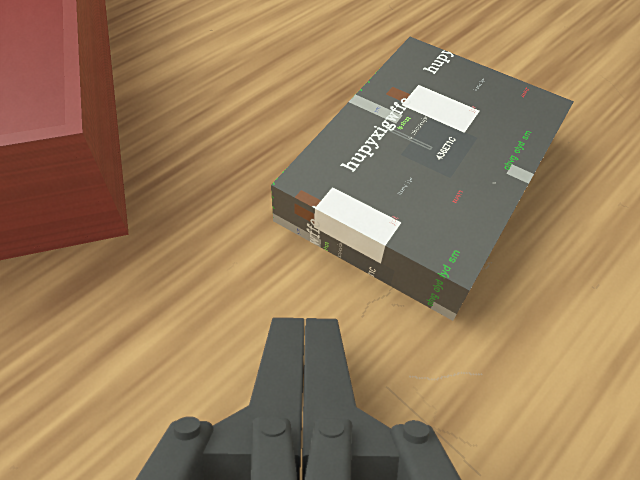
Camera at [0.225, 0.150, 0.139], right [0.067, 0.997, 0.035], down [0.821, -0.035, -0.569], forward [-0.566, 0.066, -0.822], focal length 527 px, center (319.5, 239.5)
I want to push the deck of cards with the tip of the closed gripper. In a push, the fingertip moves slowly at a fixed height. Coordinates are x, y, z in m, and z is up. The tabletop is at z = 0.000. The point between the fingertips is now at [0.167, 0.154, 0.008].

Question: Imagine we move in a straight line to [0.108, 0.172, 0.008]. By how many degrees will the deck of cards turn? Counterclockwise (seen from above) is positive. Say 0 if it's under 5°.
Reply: -18
